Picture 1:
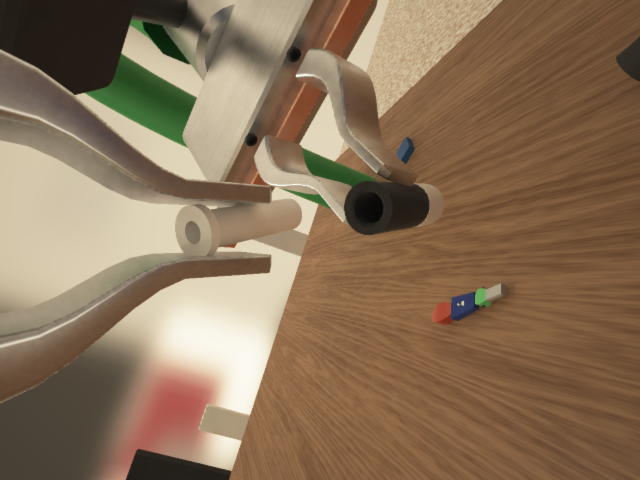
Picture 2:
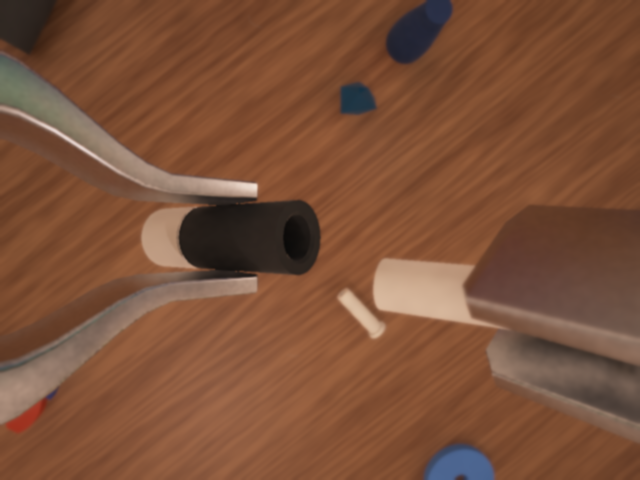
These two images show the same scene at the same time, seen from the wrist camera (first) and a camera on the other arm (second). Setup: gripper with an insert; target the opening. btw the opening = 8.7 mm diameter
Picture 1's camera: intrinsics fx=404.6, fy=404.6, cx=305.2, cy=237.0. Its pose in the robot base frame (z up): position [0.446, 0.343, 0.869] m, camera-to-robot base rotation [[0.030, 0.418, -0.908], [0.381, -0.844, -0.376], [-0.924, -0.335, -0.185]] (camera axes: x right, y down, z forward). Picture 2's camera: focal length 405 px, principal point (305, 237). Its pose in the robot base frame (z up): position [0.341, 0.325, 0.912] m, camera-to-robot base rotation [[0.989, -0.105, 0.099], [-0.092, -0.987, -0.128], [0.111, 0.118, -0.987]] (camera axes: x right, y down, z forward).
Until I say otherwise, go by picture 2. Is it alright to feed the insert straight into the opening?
Not yet. Swing the insert's tail end 3° toward the top of the picture and 4° to the near side, pivoting on its leading end. Move the insert 7.1 mm toward the top of the picture and 6.8 mm to the far side. Then slide it straight in.
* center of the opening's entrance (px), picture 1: (367, 208)
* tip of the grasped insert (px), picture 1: (289, 213)
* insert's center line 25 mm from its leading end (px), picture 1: (208, 229)
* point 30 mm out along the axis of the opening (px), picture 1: (297, 212)
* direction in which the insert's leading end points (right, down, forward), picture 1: [0.58, -0.17, 0.80]
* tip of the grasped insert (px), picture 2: (383, 284)
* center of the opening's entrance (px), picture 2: (299, 237)
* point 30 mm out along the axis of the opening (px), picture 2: (466, 237)
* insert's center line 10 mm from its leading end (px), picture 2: (456, 292)
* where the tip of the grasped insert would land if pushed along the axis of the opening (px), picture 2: (275, 276)
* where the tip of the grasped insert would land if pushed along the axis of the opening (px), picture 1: (335, 210)

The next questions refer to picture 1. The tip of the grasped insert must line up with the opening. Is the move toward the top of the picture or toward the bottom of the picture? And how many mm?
up, 0.2 mm
